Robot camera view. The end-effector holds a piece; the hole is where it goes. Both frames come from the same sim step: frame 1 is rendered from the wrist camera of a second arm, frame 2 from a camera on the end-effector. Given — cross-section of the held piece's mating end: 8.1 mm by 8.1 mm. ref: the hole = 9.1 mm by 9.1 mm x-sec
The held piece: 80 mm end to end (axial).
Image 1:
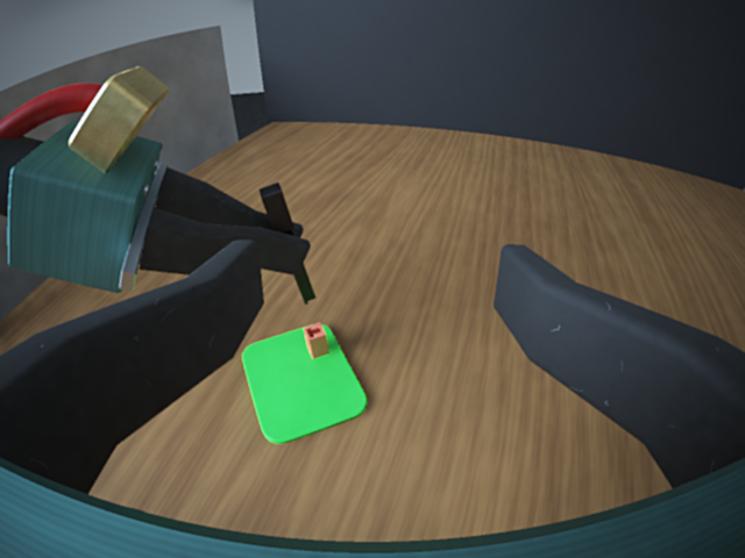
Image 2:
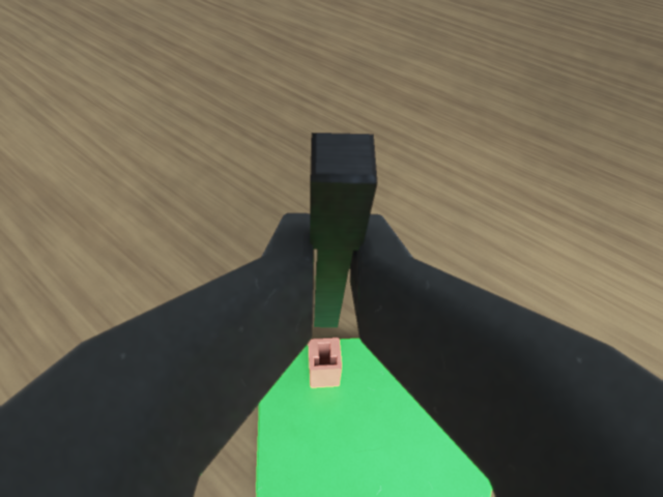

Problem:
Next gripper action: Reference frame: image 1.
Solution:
Swing the piece's back end 8° to the right, pivoting on its tip. Roll it 4° anticlockwise, as seen from its back end. Move the piece 1.2 mm to the left. Then guide it straight in.
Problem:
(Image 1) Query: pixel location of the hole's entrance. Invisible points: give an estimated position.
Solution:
[314, 331]
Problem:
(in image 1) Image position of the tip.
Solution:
[309, 298]
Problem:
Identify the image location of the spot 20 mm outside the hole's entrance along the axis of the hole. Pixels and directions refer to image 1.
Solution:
[310, 310]
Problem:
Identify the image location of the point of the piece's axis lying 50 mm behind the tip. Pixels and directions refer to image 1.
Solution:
[286, 235]
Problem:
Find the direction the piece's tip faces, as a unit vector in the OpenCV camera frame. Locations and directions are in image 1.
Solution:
[0.16, 0.75, 0.65]
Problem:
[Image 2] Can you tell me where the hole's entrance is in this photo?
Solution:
[324, 353]
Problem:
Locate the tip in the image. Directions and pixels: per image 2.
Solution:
[325, 316]
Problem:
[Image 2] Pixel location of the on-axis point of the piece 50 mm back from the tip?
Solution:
[333, 242]
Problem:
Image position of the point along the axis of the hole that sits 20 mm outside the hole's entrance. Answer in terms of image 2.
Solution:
[325, 331]
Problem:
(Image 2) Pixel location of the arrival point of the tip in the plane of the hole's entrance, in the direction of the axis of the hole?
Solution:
[324, 350]
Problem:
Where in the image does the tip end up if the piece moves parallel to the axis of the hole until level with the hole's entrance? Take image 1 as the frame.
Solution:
[316, 330]
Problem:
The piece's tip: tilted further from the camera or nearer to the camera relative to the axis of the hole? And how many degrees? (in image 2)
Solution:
Further, 8°
